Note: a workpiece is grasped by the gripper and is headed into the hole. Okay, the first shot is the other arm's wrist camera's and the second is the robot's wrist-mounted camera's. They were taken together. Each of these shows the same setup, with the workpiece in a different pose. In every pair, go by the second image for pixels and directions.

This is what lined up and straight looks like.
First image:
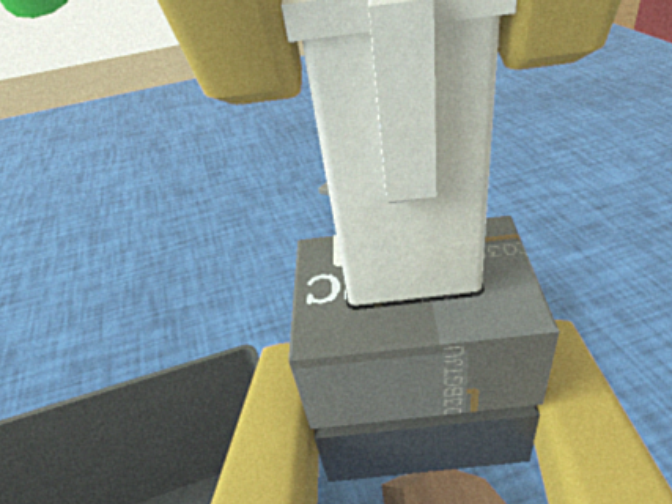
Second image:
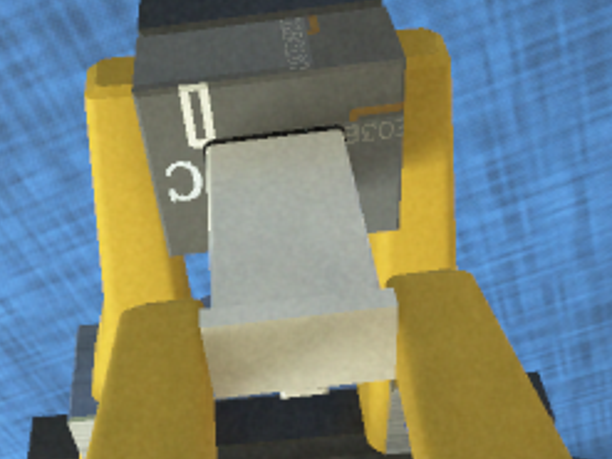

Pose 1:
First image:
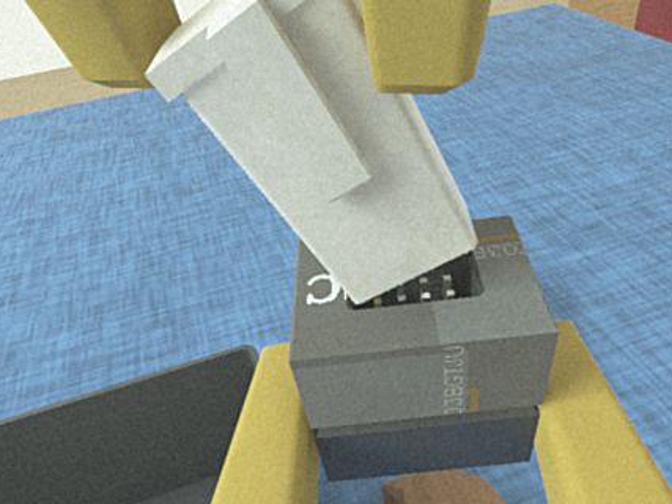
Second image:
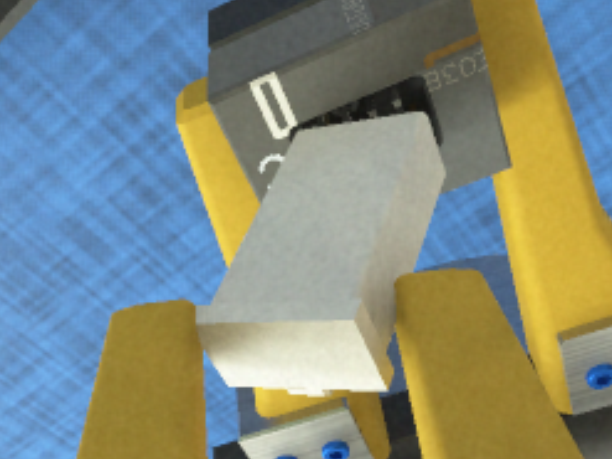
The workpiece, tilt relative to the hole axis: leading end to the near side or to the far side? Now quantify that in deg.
near side, 3°
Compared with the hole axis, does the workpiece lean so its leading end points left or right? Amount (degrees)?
right, 24°
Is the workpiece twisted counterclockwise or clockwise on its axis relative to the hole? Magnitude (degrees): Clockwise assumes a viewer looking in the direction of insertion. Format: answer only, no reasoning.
0°
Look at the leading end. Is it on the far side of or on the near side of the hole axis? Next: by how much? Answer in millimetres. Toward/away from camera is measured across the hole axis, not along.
0.0 mm
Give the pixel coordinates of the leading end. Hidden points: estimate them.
(370, 152)
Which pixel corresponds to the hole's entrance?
(366, 137)
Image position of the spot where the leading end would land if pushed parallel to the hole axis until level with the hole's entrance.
(366, 137)
